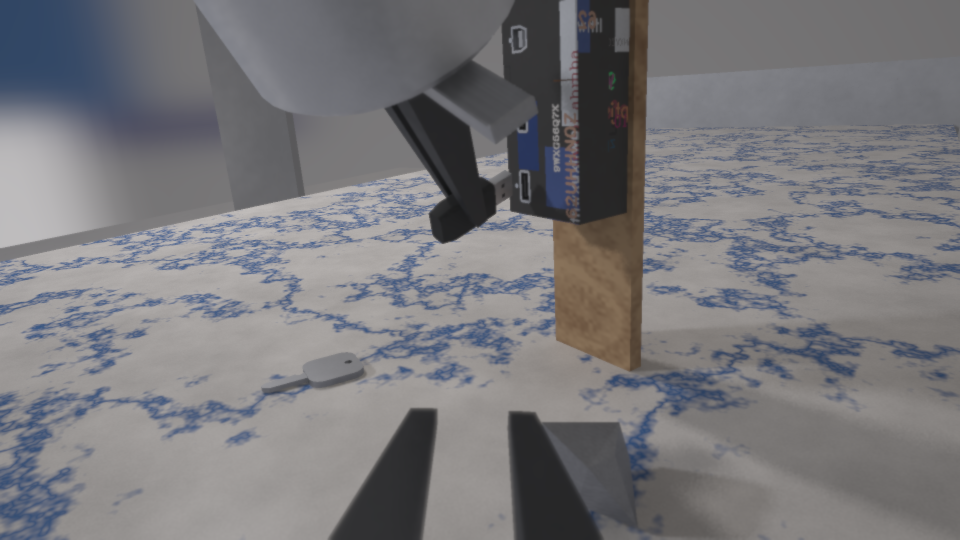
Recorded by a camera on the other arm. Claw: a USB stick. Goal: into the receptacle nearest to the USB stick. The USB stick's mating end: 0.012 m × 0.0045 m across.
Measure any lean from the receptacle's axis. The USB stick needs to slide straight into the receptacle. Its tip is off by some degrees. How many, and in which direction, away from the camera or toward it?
4.3 degrees, toward the camera.

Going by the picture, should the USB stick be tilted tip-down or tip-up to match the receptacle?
tip-down

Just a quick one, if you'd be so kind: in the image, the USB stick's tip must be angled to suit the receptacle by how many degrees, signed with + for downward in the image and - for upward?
+18.5°

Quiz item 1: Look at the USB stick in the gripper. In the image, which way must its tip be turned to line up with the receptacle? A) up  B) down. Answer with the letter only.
B

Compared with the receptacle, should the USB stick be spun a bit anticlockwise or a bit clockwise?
anticlockwise

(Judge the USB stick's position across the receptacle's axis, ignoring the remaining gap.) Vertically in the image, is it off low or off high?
High

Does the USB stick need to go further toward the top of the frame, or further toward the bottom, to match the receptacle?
Further toward the bottom
